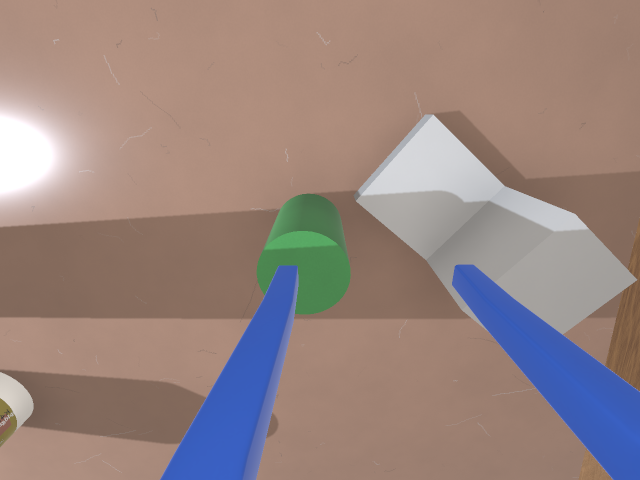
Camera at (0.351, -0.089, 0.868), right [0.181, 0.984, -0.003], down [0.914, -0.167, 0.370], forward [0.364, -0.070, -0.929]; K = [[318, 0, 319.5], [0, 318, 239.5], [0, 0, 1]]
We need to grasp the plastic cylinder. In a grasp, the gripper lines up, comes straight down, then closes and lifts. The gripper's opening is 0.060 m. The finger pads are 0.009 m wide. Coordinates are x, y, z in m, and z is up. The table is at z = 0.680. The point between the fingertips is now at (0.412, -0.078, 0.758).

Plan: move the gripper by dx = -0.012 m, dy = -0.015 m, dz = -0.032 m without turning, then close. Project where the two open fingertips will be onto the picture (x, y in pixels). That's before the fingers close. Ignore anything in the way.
(266, 226) and (394, 225)

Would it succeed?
No

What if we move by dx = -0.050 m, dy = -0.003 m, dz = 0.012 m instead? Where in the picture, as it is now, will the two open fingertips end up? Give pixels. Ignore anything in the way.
(249, 148) and (452, 147)

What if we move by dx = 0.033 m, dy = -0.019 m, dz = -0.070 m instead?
(286, 273) and (381, 273)

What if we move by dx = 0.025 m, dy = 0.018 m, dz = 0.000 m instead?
(353, 322) and (498, 321)

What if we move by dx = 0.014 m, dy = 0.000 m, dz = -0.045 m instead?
(309, 258) and (421, 258)

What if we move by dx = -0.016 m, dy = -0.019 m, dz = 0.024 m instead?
(222, 276) and (420, 276)

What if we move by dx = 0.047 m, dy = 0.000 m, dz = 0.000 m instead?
(320, 368) and (456, 368)

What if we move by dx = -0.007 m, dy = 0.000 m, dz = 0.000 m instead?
(294, 259) and (452, 259)
